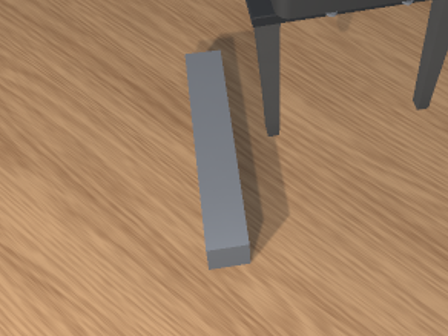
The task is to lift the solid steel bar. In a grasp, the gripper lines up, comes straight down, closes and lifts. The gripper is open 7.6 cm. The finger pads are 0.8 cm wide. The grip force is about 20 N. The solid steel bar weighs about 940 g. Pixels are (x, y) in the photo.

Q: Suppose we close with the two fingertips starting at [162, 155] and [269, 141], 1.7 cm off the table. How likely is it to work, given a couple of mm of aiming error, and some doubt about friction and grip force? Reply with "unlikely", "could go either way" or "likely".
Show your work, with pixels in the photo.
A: Way in: clear.
The fingers overlap it by 0.9 cm from their tips.
Width at the pads: 2.7 cm
Once gripped, the pads press on it head-on.
Weight: about 940 g
Center of mass: [215, 150], 0.1 cm horizontally from the middle of where it's gripped
The pads can hold that.
Answer: likely
